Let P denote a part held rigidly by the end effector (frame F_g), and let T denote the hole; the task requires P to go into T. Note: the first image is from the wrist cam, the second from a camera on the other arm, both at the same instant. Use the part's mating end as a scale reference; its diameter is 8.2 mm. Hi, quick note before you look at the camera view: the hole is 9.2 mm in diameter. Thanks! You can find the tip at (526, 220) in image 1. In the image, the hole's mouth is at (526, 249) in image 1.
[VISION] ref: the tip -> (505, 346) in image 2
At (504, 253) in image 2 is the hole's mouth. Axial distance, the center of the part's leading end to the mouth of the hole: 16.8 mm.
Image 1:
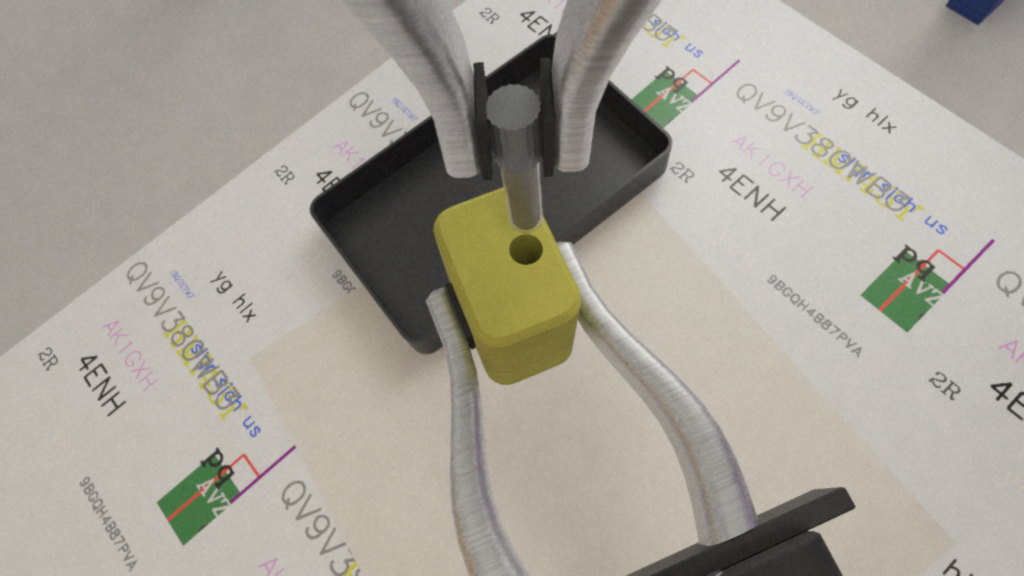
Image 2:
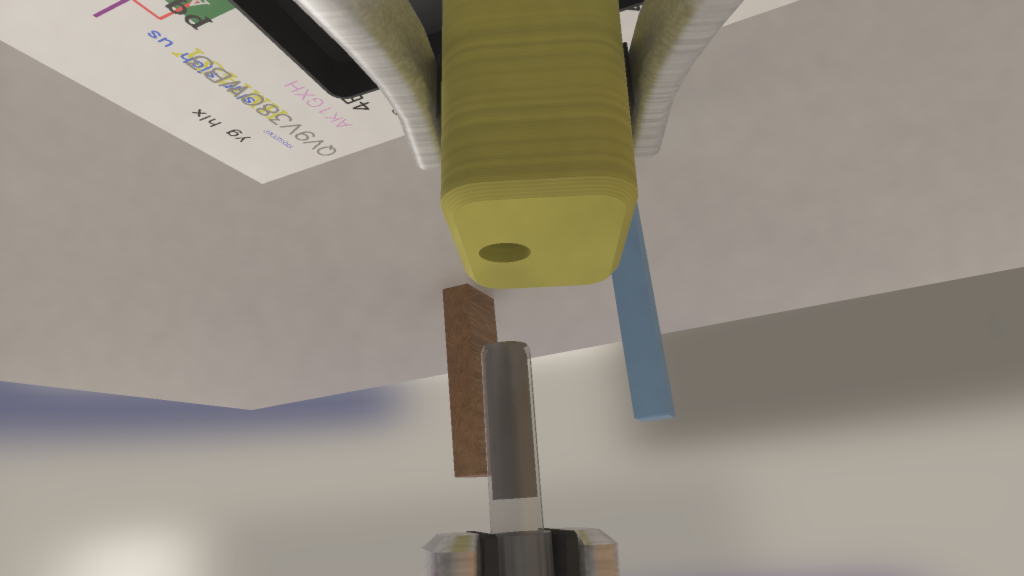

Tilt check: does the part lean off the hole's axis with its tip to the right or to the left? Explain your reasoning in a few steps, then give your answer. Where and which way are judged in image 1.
Tip at (526, 220)
30 mm back along its center line: (517, 149)
If it were straight, that would be at (523, 149)
The difference has a component of 6.0 px to the left
At about 4.97 px/mm, that's 6.0 / 4.97 = 1.2 mm
Its back end leans asin(1.2 / 30) = 2° that way, so its tip points to the right
Final answer: right

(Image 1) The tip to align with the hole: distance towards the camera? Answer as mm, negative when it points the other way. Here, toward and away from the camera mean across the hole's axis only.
0.0
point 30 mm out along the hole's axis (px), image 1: (523, 192)
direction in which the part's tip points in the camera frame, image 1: [0.08, 0.37, 0.92]
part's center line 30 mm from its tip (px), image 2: (517, 539)
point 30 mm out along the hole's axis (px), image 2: (509, 427)
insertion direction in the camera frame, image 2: [-0.03, -0.95, 0.32]
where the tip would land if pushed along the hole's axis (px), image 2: (503, 252)
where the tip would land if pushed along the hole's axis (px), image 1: (527, 249)

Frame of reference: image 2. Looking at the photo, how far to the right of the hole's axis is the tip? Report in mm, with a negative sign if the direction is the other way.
-0.3
